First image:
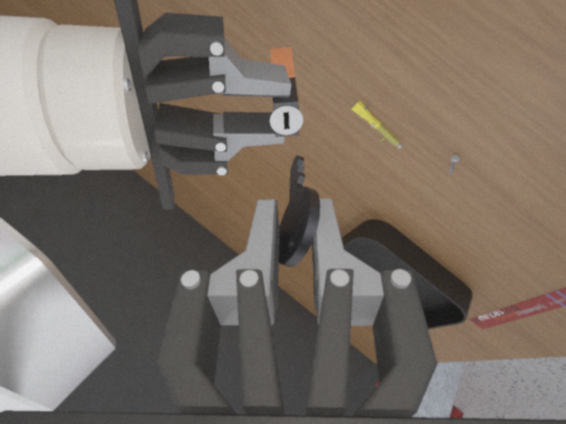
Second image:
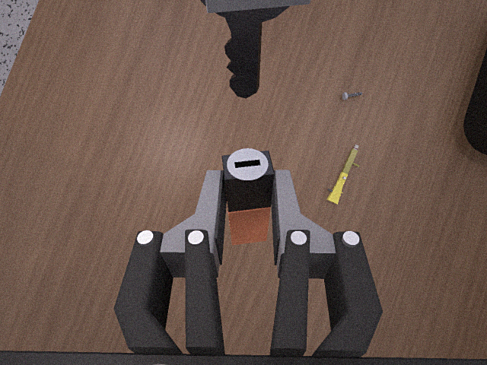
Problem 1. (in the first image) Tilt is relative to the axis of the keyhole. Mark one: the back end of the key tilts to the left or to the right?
left
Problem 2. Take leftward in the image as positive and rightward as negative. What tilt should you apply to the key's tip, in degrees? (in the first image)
5°
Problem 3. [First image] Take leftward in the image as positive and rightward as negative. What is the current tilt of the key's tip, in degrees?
-5°
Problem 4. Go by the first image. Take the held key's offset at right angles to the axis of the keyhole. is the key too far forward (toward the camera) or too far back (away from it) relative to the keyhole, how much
too far forward, 0.6 mm
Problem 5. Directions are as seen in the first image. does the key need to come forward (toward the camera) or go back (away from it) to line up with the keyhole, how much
back, 0.6 mm
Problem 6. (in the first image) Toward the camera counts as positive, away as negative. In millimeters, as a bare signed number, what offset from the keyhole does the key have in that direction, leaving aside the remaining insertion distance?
0.6
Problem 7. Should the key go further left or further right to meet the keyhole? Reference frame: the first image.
left
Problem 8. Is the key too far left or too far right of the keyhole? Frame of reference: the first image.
right
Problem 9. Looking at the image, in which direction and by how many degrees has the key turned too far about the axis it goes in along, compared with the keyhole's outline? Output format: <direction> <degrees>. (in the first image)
clockwise 27
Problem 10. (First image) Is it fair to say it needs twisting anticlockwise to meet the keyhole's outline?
Yes
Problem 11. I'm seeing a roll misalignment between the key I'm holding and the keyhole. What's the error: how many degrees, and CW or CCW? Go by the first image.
27° CW
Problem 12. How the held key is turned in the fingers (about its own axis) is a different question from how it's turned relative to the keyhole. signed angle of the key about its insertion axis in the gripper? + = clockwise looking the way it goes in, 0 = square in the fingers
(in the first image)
+27°
